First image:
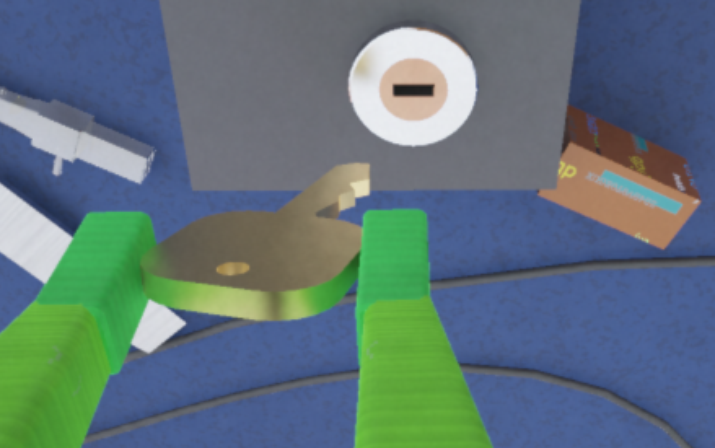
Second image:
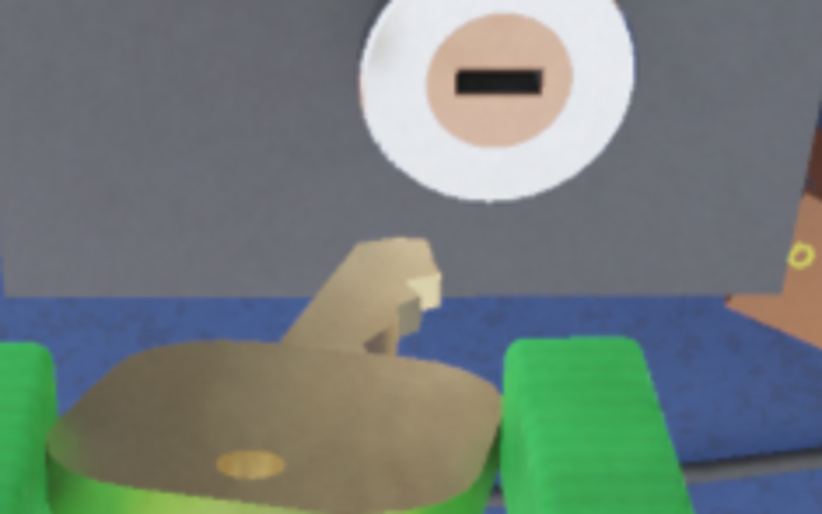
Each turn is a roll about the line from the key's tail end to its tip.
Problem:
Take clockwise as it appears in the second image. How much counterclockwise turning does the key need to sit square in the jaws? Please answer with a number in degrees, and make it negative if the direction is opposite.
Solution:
2
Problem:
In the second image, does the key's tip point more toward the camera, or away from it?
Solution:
away
